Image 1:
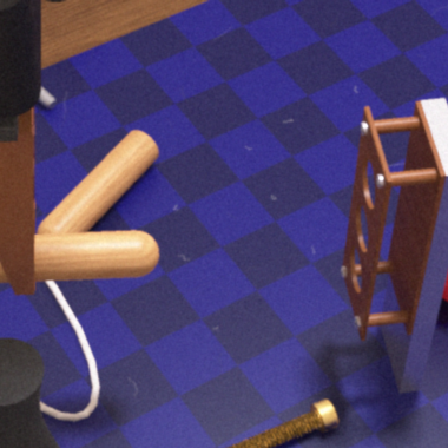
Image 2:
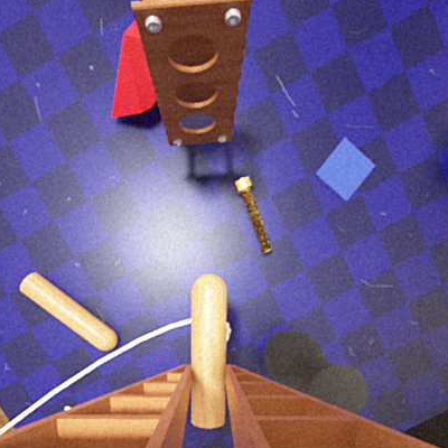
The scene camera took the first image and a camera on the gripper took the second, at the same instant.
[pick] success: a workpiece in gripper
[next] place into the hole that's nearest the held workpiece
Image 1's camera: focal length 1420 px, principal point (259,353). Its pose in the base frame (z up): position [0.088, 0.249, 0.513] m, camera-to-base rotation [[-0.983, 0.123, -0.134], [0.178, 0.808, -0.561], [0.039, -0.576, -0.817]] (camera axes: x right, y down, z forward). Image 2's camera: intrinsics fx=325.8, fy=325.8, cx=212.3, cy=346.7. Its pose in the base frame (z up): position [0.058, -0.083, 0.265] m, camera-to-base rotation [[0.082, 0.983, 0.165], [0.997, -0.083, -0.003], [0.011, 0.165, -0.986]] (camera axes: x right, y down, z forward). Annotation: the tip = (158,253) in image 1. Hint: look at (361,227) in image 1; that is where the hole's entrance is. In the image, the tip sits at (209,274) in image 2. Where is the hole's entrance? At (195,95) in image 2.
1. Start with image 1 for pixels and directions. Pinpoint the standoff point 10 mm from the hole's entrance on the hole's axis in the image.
(336,230)
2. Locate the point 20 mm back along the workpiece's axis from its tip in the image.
(104,255)
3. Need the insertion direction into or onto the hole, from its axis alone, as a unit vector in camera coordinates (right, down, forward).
[0.98, -0.12, 0.13]
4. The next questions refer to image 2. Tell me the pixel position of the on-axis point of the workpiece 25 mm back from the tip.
(208,325)
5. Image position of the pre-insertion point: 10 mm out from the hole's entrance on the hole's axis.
(197,120)
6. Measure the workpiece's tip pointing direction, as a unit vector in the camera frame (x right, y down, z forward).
[0.01, -0.99, -0.16]
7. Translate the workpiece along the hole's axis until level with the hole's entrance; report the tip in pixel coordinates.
(194,98)
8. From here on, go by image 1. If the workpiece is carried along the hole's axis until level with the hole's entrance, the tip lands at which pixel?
(361,229)
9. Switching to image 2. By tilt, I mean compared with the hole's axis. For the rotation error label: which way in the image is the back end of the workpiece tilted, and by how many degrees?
Left, 5°
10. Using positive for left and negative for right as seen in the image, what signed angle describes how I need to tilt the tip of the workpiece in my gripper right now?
5°
